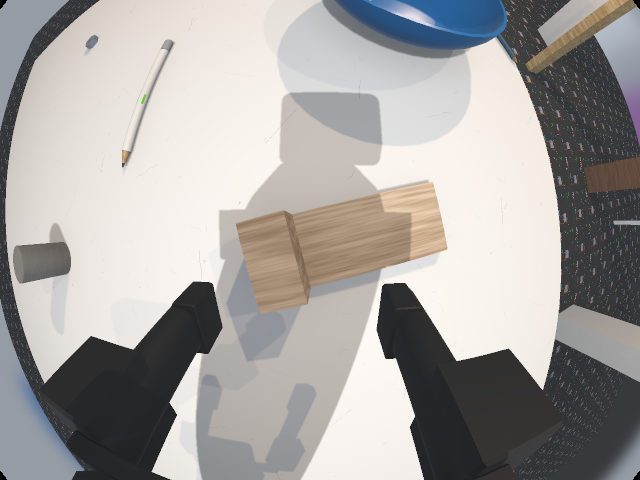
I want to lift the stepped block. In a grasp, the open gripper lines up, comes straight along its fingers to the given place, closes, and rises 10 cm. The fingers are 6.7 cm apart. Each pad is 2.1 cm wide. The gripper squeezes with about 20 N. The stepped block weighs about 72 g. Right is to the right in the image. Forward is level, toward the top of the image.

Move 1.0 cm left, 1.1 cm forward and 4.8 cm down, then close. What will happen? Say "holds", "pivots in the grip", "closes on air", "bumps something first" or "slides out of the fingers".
holds
